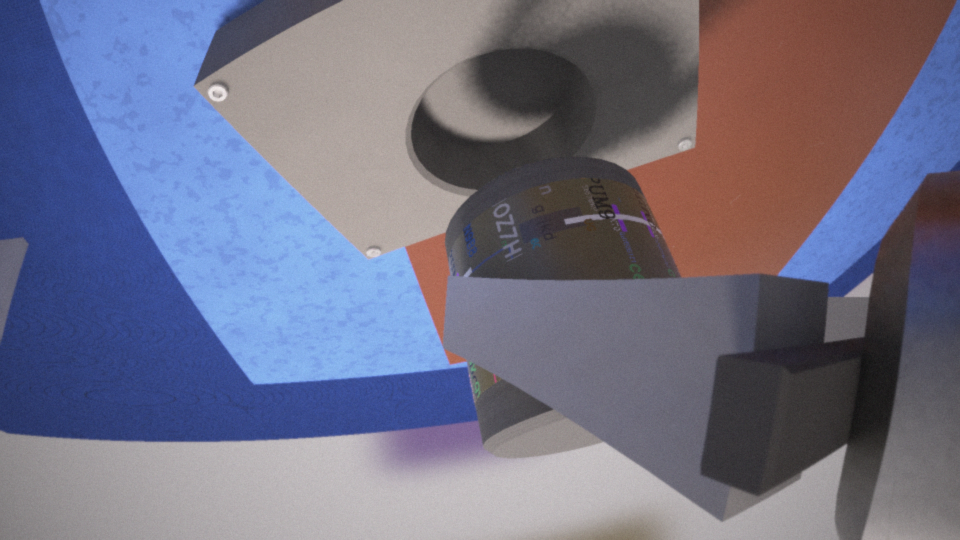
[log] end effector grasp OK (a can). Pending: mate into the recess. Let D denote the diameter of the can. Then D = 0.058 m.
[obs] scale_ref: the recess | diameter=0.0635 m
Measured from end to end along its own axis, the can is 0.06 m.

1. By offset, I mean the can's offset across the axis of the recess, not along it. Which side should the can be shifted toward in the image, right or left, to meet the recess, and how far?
Left, 2 mm
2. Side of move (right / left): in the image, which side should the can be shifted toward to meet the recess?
Left
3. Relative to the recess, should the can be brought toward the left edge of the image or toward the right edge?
It should be brought toward the left edge.
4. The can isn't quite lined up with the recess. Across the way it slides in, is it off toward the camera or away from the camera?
away
